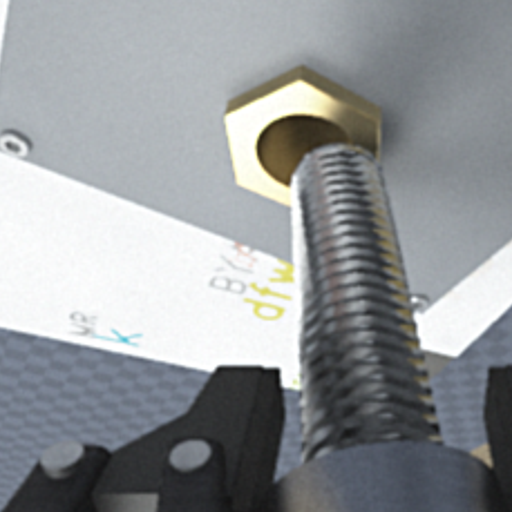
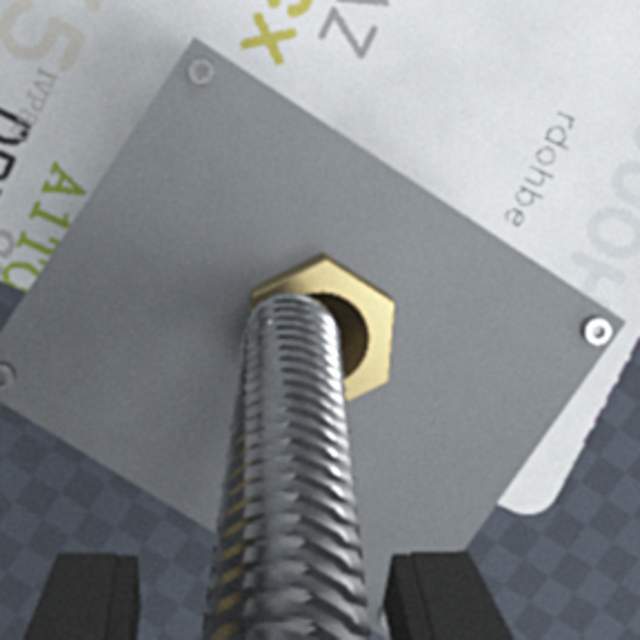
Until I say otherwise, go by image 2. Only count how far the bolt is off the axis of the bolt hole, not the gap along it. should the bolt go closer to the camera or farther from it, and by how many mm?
farther from the camera, 5 mm
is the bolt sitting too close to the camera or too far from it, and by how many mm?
too close to the camera, 5 mm
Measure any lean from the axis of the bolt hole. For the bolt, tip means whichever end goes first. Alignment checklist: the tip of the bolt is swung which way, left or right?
right
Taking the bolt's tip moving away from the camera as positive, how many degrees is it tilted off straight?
-7°
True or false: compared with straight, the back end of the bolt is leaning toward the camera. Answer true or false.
false
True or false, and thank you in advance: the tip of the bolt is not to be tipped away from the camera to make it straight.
False
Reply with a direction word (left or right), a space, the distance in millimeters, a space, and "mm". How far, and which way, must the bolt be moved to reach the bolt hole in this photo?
right 6 mm
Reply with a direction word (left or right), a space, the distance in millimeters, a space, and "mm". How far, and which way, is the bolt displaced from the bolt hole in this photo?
left 6 mm
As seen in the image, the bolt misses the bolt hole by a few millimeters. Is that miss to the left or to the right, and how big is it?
To the left, 6 mm
